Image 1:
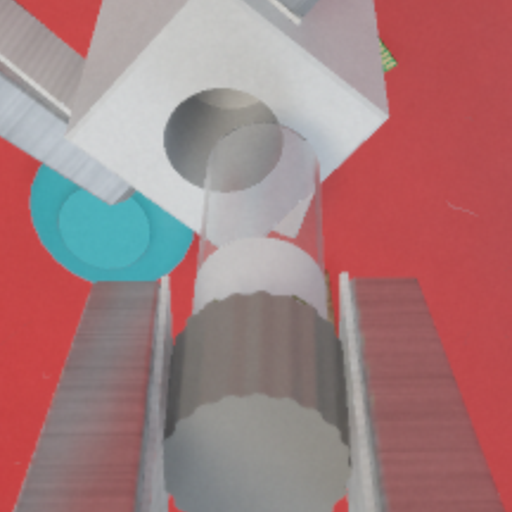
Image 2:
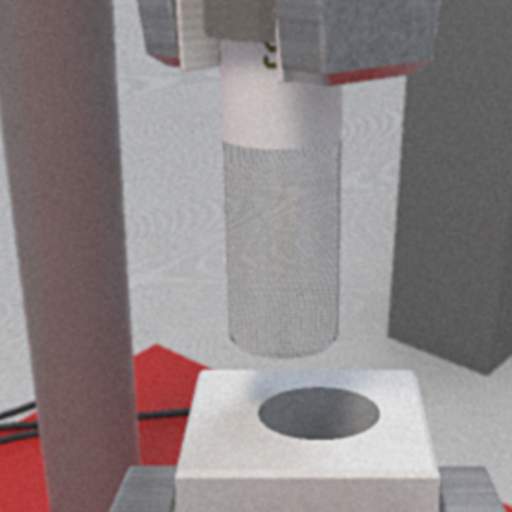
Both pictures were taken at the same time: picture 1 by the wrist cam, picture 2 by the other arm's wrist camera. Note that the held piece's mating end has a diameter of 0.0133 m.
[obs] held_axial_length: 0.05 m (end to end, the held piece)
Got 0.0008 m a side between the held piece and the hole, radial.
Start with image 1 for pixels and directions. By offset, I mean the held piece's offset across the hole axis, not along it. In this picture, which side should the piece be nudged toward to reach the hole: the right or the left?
It should be nudged toward the left.
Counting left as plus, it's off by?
-5.0 mm
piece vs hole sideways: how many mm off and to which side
5.0 mm, right
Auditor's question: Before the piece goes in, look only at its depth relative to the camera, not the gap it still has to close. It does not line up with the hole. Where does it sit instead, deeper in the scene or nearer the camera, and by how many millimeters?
Nearer the camera, 1.5 mm
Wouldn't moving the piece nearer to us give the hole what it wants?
No
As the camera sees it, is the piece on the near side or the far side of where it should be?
the near side
